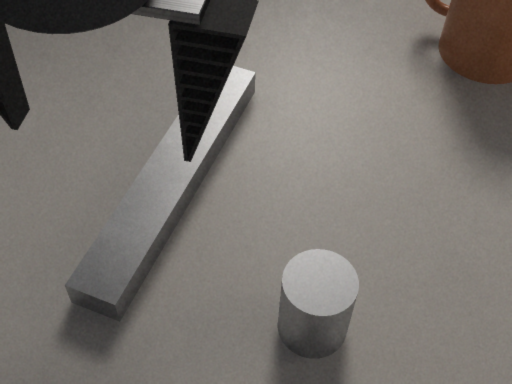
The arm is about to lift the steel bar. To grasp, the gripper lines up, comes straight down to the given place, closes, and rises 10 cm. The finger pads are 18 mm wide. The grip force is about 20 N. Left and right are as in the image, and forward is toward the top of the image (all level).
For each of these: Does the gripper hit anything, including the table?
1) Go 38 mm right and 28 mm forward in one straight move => No
